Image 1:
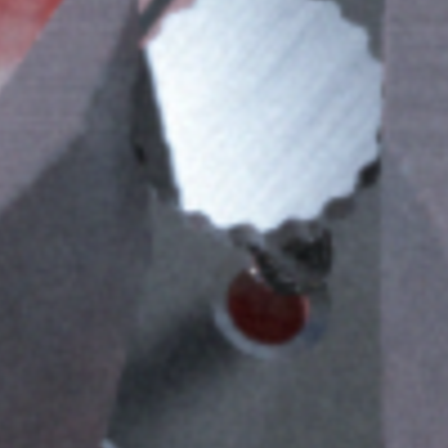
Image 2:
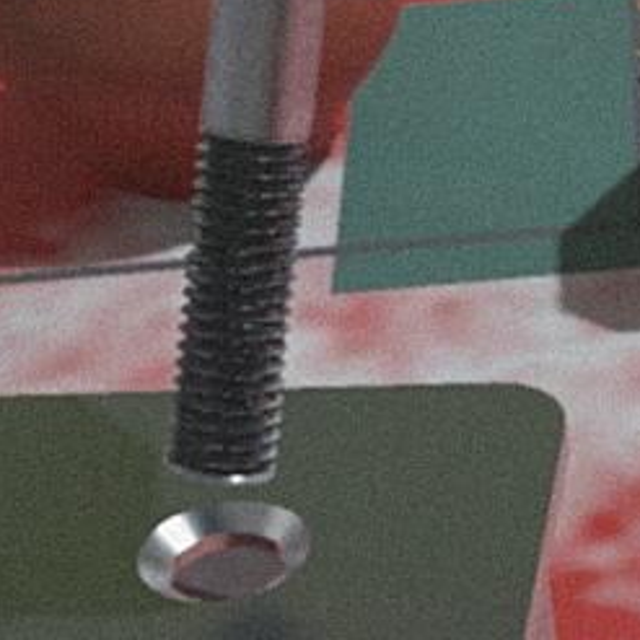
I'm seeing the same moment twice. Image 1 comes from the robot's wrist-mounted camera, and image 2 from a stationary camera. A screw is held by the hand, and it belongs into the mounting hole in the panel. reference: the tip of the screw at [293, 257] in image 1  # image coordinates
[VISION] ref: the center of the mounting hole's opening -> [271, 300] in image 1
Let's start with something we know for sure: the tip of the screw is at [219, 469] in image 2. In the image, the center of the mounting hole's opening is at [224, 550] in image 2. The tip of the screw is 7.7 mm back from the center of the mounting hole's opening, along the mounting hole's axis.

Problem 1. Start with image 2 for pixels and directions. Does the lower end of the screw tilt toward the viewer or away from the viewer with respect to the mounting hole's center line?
toward
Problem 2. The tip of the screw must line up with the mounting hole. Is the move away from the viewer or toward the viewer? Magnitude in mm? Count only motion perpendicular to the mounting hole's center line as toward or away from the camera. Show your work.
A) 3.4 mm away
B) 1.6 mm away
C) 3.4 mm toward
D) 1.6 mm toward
Image 2: lower end at [219, 469], mounting hole at [224, 550]
Image 1: lower end at [293, 257], mounting hole at [271, 300]
Let g be the gap along the axis, d the offset away from image 2's camera, and s the offset to the right in image 2
s ≈ 0.6 mm
In image 2 it looks 5.6 mm out along the axis: 0.84 g + 0.55 d = 5.6
In image 1 it looks 4.5 mm out along the axis: 0.42 g - 0.87 d - 0.24 s = 4.5
Solving: g = 7.7 mm, d = -1.6 mm
=> B
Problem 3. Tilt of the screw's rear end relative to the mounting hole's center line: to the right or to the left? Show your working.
Lower end at [219, 469]
30 mm back along its center line: [264, 51]
If it were straight, that would be at [156, 90]
The difference has a component of 114.1 px to the right
At about 14.73 px/mm, that's 114.1 / 14.73 = 7.7 mm
Its rear end leans asin(7.7 / 30) = 15° that way, so its lower end points to the left
=> right
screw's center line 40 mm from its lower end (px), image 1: [265, 134]
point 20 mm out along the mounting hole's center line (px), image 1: [330, 227]
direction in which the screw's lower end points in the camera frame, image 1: [0.00, 0.32, 0.95]
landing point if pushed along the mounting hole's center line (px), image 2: [234, 561]
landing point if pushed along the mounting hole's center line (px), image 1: [271, 284]
